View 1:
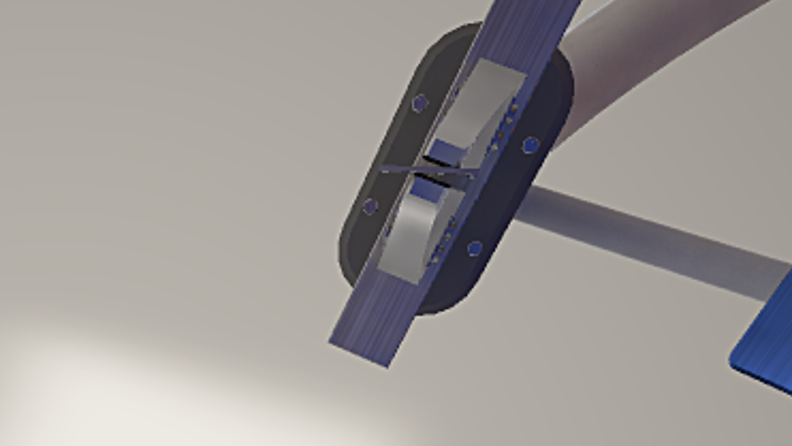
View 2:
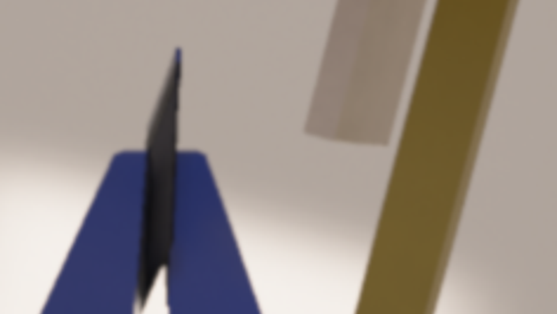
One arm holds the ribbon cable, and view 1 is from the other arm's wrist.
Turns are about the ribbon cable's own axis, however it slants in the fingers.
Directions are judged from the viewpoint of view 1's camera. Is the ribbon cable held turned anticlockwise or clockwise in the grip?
anticlockwise

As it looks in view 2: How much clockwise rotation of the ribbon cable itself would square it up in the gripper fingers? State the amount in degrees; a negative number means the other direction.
-17.7

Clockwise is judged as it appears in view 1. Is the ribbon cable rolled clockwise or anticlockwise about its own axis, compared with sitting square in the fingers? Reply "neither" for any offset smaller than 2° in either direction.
anticlockwise
